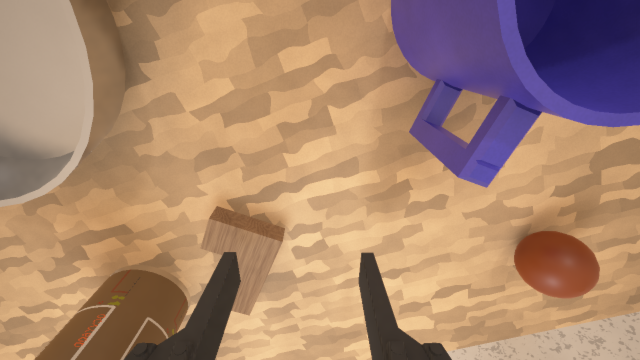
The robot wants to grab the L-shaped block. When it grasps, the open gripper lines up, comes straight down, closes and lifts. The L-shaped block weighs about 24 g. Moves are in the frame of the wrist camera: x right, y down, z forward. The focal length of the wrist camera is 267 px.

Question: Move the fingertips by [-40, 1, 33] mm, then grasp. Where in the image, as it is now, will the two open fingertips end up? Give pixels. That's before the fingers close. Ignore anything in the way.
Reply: [197, 254] and [297, 254]

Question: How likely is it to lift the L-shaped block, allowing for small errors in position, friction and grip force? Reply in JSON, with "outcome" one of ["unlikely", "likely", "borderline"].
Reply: {"outcome": "likely"}

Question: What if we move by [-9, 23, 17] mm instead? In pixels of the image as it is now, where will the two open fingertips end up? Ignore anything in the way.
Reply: [232, 293] and [341, 293]

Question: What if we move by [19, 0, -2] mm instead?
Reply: [269, 268] and [392, 268]
